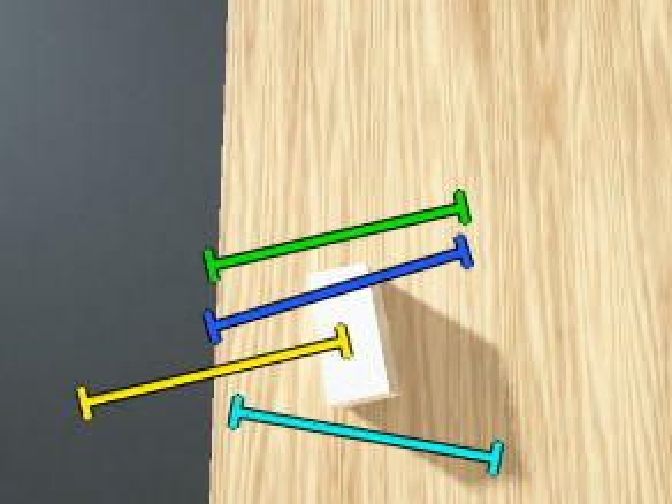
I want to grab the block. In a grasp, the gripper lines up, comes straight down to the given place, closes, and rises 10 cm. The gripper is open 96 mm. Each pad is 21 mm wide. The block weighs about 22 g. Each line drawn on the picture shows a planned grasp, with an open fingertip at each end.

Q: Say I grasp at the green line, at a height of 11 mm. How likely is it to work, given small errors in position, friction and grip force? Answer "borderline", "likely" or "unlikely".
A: unlikely
